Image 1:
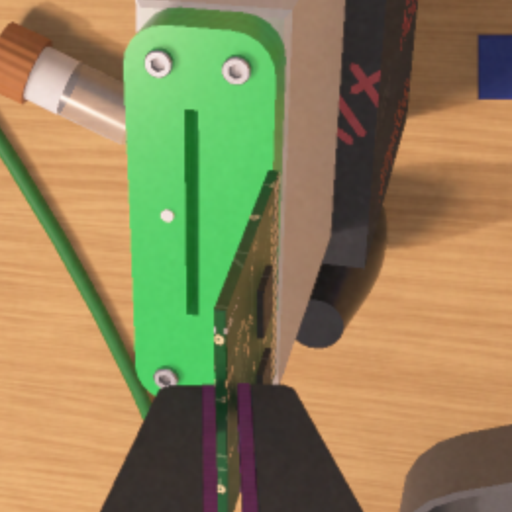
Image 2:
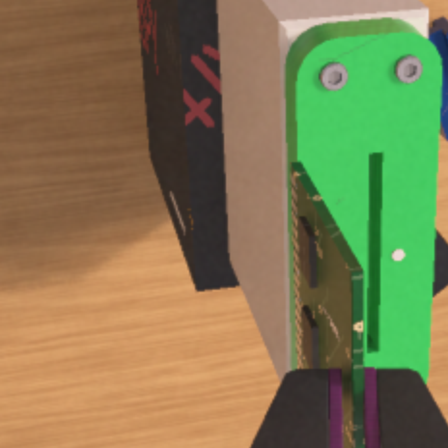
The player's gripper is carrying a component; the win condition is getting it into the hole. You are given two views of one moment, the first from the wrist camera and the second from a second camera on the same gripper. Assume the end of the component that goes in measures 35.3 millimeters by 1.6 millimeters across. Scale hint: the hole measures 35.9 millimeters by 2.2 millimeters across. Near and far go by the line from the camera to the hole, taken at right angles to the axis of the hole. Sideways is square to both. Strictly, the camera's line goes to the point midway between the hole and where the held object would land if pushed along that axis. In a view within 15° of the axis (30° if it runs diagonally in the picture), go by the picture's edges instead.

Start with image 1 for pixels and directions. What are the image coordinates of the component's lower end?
[272, 276]

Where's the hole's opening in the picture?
[192, 217]

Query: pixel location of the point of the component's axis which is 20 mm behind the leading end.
[245, 354]

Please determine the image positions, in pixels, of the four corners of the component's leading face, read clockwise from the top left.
[268, 169], [279, 170], [275, 372], [265, 371]

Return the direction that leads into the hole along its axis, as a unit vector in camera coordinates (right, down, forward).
[0.27, -0.54, 0.80]

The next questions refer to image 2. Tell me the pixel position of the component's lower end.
[298, 270]

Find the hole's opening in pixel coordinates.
[374, 257]

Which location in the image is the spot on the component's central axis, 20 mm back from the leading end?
[329, 335]

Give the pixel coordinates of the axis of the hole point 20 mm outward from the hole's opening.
[413, 318]

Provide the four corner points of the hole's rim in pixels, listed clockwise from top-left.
[369, 153], [383, 151], [378, 351], [366, 353]

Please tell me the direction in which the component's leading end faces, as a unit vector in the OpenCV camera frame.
[-0.21, -0.47, 0.86]

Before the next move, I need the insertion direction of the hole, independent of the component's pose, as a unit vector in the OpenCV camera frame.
[-0.23, -0.48, 0.85]

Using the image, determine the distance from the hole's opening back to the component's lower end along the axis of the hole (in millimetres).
8 mm

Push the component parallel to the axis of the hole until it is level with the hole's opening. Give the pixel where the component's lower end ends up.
[286, 247]

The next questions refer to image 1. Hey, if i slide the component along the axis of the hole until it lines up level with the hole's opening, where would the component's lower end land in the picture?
[282, 249]

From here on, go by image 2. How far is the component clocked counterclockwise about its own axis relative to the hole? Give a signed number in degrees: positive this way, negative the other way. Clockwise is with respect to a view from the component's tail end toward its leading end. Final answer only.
1

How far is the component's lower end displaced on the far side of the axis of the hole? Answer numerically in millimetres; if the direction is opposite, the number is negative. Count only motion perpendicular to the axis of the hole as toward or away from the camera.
-10

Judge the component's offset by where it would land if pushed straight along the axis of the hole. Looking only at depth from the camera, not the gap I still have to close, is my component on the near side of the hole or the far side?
It's on the near side.

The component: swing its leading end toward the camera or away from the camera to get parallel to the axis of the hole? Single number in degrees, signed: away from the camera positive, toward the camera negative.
-2

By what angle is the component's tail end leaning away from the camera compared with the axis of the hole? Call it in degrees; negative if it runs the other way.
-2
